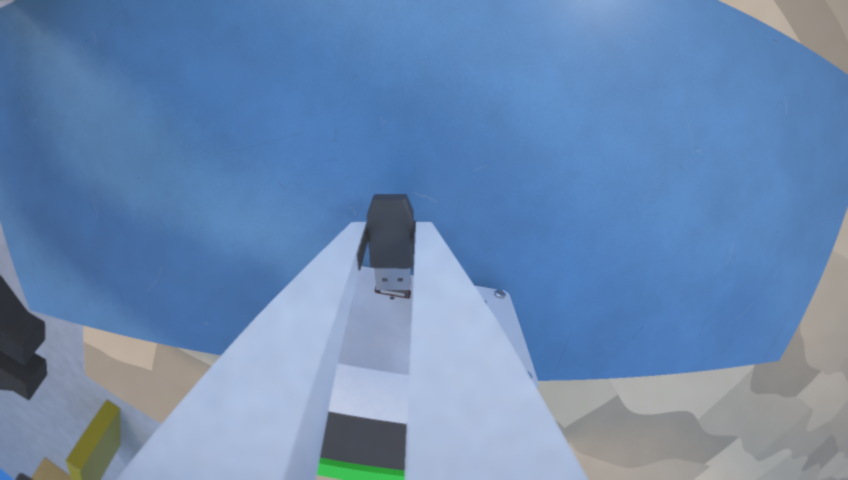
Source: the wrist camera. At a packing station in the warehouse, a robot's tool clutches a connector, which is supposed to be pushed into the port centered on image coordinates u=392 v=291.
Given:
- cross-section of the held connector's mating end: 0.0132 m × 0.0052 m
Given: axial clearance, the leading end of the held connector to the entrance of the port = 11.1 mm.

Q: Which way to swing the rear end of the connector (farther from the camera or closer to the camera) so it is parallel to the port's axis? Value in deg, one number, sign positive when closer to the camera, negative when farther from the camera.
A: -3
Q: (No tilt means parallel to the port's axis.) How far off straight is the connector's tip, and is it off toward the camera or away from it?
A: 3°, away from the camera
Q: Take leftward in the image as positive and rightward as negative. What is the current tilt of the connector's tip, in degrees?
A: -11°
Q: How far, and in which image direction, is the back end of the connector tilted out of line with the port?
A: 11° to the left
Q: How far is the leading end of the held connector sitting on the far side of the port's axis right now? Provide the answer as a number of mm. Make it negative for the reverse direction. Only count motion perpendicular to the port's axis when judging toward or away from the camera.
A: -14
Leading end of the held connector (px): [393, 286]
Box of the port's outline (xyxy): [376, 285, 408, 297]
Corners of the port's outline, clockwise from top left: [377, 285], [408, 290], [408, 297], [376, 292]
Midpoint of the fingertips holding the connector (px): [391, 227]
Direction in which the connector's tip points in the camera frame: [0.00, 0.89, 0.46]
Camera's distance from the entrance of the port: 17.4 cm
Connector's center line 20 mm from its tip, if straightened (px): [402, 240]
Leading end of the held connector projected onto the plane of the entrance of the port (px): [389, 309]
